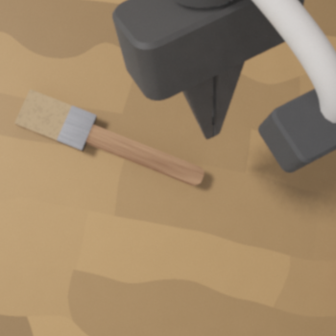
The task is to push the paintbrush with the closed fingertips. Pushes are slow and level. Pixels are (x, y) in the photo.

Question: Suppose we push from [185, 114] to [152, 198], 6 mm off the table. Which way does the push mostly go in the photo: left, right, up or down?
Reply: down

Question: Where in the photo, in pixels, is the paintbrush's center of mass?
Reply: [96, 136]

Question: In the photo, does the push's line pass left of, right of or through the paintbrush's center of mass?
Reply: Right of it

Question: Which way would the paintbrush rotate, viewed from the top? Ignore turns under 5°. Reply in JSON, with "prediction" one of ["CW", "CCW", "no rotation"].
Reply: {"prediction": "CW"}
